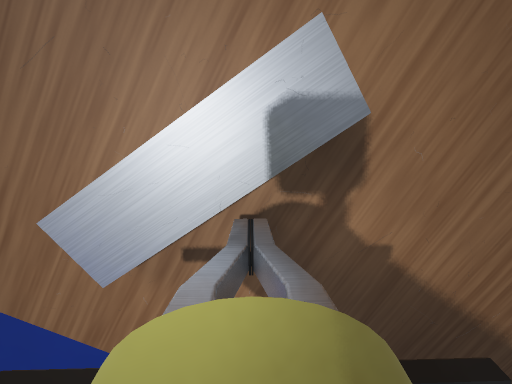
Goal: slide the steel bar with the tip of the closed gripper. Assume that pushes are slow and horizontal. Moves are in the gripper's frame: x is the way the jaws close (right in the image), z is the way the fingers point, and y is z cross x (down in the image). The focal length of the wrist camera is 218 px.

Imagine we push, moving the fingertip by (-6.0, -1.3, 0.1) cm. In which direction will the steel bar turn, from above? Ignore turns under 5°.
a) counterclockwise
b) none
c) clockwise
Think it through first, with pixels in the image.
The push goes from (250, 231) to (138, 210).
In the image, it goes mostly left.
The center of mass is at (201, 166).
The push's line passes below the center of mass.
Pushing left, below the center of mass, turns it clockwise.
Answer: c

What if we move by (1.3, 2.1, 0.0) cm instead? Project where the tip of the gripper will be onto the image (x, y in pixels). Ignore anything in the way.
(272, 261)
